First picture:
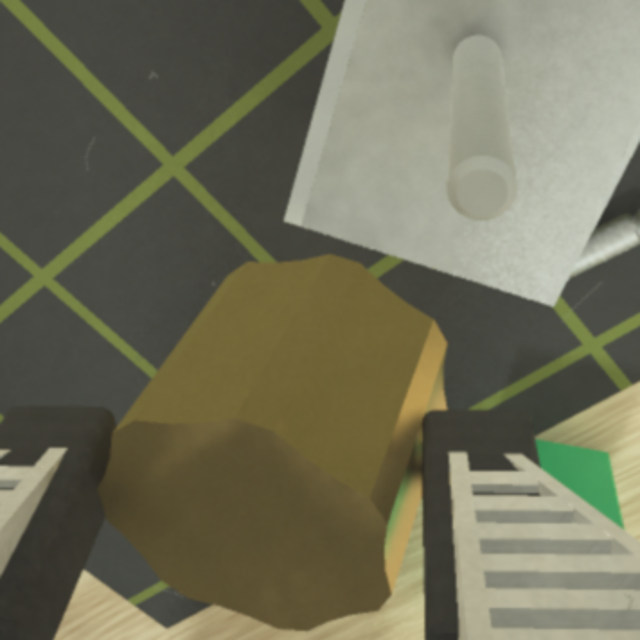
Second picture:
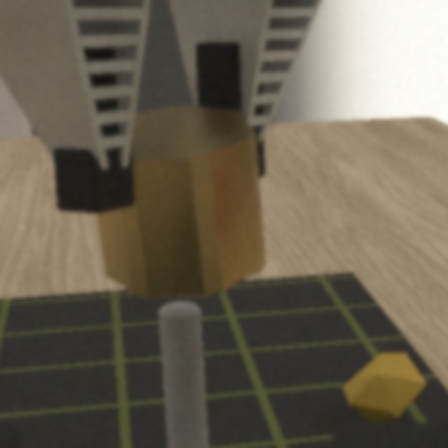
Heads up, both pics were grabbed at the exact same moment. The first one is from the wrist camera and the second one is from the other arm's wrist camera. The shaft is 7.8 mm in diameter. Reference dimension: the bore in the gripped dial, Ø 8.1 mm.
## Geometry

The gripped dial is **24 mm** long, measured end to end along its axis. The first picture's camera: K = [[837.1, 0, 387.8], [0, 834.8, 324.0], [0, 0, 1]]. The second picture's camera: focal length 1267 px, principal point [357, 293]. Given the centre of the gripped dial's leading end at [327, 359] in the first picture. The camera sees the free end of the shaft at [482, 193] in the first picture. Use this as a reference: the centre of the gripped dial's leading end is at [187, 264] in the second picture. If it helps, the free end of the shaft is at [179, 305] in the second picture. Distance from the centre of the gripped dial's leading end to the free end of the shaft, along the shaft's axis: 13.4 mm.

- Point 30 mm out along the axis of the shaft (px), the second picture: [169, 149]

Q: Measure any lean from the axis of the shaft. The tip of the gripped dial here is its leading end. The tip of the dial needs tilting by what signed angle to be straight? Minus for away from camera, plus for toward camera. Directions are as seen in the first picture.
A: -5°
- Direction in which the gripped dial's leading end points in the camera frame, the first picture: [0.25, -0.59, 0.77]

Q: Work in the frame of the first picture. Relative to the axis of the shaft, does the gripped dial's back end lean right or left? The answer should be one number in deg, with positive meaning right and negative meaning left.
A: -10

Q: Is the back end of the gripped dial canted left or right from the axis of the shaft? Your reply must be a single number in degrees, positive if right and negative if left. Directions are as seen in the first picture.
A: -10

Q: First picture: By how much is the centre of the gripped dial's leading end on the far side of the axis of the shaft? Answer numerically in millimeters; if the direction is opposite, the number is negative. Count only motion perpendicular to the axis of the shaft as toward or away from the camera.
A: 15.4

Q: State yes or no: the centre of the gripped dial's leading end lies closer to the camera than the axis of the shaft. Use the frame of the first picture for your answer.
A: No
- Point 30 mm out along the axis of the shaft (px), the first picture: [487, 349]
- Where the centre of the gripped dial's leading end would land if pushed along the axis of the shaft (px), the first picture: [342, 295]

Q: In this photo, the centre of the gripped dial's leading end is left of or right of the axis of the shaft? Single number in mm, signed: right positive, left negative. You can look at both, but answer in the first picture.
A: -14.5

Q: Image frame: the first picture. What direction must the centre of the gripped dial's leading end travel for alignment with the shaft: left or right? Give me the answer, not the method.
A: Right
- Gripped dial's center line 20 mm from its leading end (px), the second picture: [174, 154]
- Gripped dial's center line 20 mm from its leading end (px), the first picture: [258, 498]
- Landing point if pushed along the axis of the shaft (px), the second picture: [191, 337]

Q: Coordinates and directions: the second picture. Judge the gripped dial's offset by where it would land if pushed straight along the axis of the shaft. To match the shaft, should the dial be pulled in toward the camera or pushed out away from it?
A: Pushed out

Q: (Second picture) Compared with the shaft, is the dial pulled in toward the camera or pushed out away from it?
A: Pulled in

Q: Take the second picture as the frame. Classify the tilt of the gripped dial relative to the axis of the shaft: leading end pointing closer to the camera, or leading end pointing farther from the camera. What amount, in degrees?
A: Farther, 11°

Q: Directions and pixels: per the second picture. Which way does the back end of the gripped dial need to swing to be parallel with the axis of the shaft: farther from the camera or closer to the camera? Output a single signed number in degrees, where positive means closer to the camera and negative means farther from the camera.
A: -11
